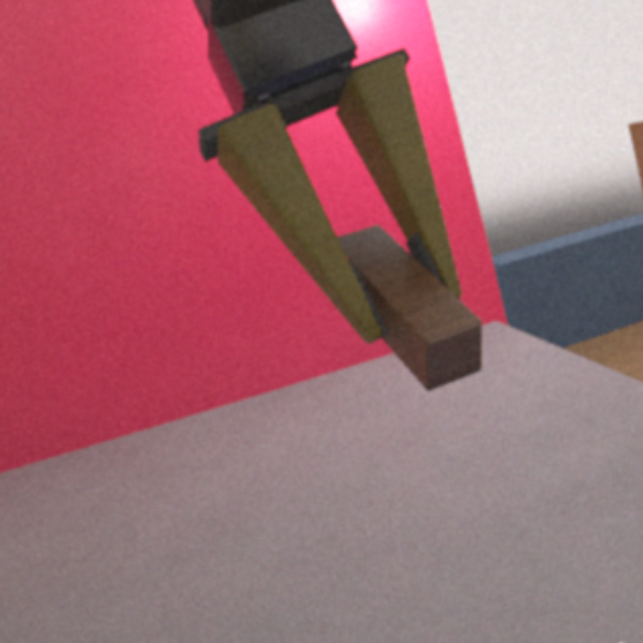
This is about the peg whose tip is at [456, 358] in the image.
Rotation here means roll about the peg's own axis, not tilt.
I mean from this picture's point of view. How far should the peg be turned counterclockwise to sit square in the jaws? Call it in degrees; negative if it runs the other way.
10
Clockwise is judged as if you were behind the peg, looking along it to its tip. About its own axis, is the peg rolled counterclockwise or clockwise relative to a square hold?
Counterclockwise
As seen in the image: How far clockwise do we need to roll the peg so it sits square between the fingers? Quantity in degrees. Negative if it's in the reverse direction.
-10
